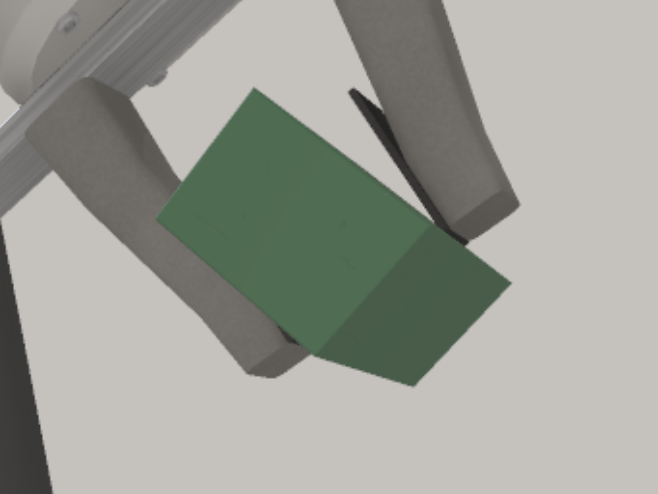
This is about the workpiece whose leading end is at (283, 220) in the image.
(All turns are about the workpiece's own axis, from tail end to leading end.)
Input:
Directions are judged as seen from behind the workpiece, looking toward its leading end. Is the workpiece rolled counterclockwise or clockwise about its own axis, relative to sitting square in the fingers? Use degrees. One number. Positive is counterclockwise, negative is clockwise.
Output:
-16
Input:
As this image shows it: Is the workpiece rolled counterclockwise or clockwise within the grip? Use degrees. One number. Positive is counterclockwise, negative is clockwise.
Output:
16
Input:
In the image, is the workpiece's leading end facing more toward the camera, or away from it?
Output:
Toward
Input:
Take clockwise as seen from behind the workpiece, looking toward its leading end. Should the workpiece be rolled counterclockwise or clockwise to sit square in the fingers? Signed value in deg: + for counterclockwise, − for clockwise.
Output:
16
